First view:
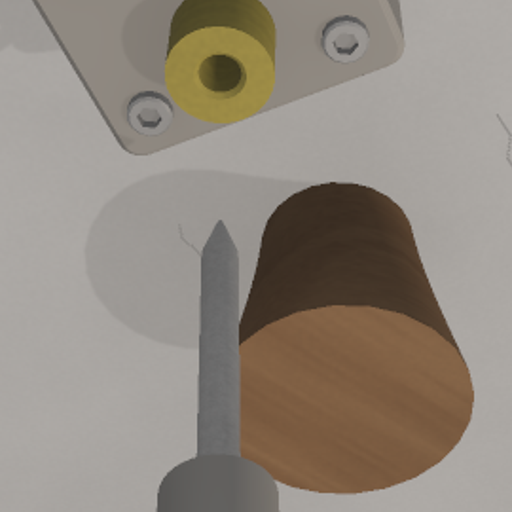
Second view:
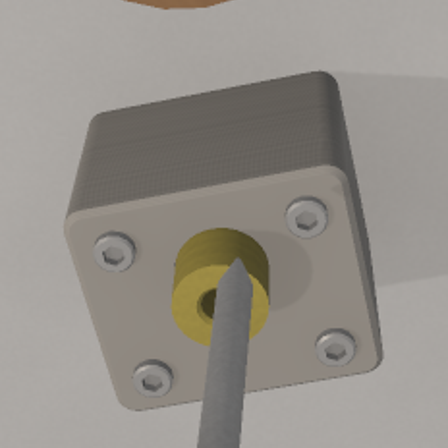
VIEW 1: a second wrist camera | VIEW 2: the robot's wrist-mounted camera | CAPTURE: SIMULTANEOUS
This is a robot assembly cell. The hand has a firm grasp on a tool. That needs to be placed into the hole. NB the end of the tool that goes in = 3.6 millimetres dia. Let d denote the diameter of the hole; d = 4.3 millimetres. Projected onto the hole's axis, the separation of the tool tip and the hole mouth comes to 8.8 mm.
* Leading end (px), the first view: (220, 222)
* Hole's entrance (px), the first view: (219, 76)
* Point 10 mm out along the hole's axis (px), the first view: (215, 129)
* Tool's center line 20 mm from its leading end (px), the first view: (219, 352)
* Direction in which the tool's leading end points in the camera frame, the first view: [-0.04, -0.64, 0.77]
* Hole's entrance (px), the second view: (220, 307)
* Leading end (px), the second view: (238, 260)
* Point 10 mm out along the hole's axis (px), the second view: (217, 357)
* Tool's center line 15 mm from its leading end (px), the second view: (229, 340)
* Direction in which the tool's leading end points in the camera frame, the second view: [0.04, -0.50, 0.86]
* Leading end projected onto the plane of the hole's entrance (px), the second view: (239, 218)
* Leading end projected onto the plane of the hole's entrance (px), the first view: (223, 173)

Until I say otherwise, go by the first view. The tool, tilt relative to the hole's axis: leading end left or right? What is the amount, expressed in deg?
2° left

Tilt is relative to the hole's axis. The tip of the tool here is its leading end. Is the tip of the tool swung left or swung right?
It's swung left.

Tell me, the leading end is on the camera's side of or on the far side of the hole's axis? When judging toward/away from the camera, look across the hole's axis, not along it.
Far side

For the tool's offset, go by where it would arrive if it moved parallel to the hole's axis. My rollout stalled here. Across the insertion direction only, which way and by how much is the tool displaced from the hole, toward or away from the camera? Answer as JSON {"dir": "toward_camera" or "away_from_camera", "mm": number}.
{"dir": "away_from_camera", "mm": 11.6}

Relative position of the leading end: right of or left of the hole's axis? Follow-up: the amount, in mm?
1.1 mm right

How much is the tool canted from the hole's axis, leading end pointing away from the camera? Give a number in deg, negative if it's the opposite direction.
0
